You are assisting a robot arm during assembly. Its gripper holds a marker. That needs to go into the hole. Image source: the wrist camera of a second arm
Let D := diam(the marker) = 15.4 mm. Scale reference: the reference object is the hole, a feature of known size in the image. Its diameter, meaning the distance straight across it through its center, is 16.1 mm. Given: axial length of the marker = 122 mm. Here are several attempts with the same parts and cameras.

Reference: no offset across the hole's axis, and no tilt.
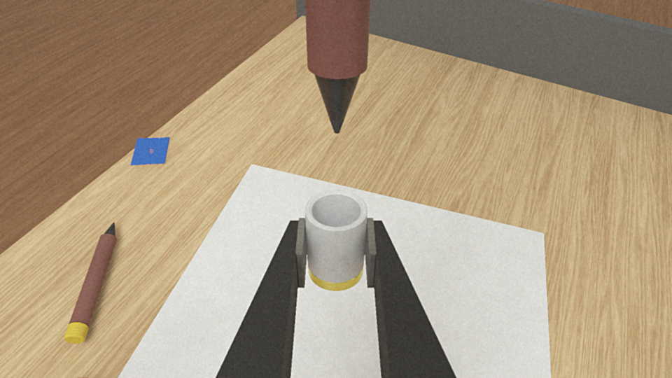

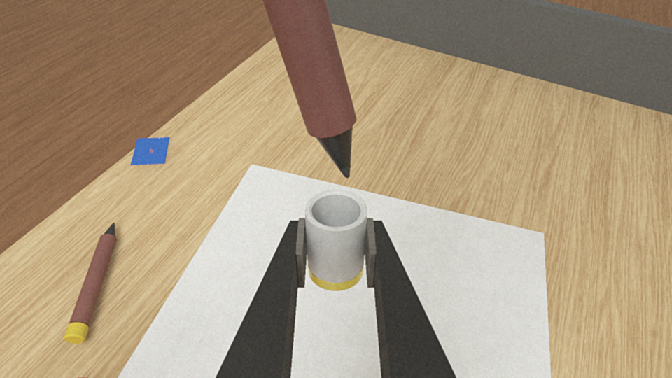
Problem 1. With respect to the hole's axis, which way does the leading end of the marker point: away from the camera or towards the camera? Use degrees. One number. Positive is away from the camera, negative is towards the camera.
-3
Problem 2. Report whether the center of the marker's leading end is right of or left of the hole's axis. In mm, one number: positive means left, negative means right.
-3.5

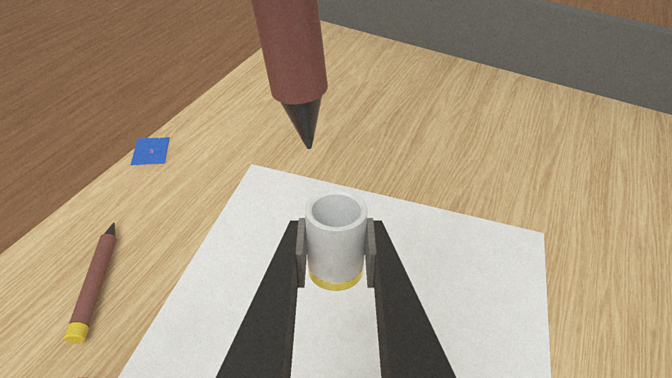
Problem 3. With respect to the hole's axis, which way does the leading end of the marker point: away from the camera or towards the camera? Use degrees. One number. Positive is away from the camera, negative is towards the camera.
3
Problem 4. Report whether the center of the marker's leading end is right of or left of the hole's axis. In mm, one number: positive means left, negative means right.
8.1

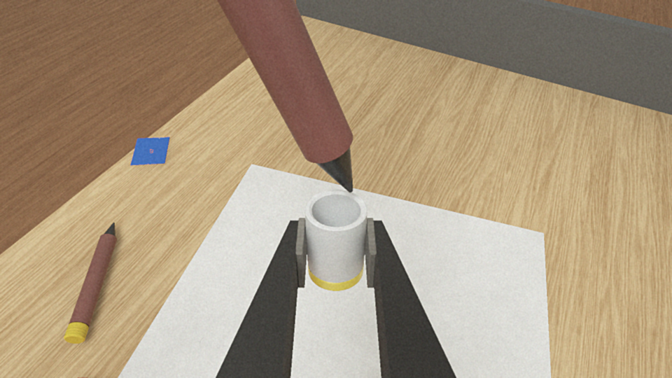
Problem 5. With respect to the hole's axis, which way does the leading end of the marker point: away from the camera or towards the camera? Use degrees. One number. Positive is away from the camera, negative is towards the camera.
6
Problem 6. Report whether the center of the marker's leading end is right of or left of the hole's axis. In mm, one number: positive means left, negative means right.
-4.6

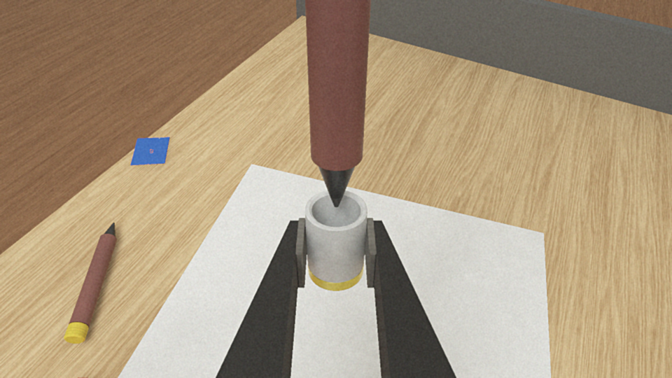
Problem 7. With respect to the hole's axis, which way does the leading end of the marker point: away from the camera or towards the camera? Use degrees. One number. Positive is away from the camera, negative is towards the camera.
0
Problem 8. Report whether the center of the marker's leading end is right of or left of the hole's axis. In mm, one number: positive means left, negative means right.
0.0

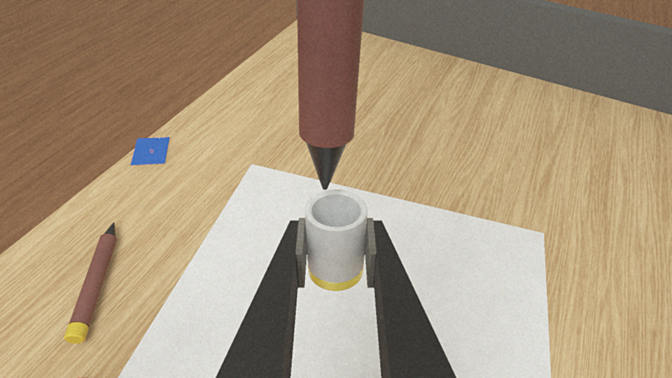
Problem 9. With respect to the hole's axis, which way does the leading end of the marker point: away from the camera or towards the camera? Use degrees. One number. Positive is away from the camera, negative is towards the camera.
-1
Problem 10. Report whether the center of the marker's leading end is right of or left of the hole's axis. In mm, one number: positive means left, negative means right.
3.5
